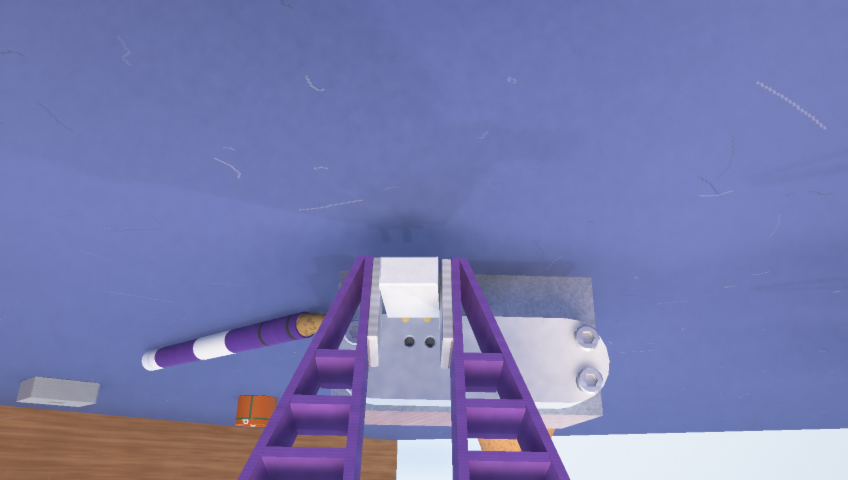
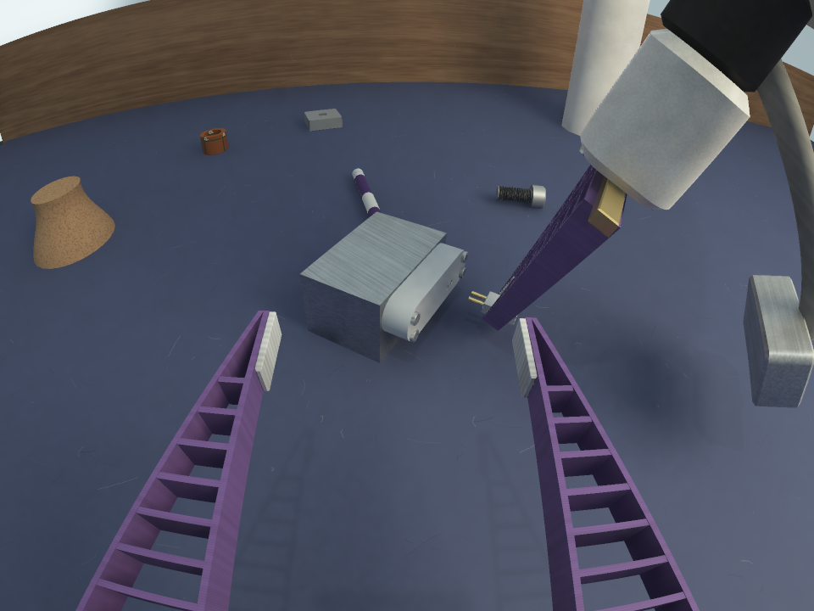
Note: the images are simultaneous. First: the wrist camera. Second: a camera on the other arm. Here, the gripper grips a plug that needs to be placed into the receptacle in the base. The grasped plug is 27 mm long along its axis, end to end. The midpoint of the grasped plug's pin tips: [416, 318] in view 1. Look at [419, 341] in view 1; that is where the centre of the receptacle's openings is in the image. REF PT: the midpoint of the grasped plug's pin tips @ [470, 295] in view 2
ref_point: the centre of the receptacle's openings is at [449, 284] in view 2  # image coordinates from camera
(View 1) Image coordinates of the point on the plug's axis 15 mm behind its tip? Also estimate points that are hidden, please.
[412, 293]

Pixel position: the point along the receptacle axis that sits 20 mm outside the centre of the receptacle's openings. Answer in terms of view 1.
[421, 322]

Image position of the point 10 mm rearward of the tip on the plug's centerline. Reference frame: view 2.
[488, 302]

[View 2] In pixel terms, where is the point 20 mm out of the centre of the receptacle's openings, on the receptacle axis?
[485, 297]

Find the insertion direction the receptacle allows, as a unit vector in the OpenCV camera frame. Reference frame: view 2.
[-0.88, -0.34, 0.34]

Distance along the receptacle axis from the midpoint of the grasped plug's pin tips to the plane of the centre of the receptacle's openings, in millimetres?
11.6 mm

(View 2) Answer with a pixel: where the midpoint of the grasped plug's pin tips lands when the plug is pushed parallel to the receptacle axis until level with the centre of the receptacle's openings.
[449, 288]

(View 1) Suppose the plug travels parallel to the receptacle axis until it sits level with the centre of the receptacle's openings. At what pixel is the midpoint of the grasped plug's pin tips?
[415, 329]

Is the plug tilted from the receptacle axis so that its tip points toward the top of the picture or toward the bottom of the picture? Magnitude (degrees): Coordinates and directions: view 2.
2° up

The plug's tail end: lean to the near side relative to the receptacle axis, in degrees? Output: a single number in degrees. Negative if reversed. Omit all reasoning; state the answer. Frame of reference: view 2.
-7

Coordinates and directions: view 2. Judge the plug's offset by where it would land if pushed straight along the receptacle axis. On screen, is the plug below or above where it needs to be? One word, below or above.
below

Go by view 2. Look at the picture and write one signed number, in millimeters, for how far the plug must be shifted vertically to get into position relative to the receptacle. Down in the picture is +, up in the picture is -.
-1.5 mm

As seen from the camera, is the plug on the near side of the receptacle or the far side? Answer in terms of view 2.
far

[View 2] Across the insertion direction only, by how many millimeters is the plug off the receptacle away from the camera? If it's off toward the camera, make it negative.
+2.7 mm

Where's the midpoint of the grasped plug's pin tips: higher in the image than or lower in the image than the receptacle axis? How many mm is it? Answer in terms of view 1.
3.0 mm higher

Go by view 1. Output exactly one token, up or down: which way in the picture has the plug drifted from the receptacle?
up
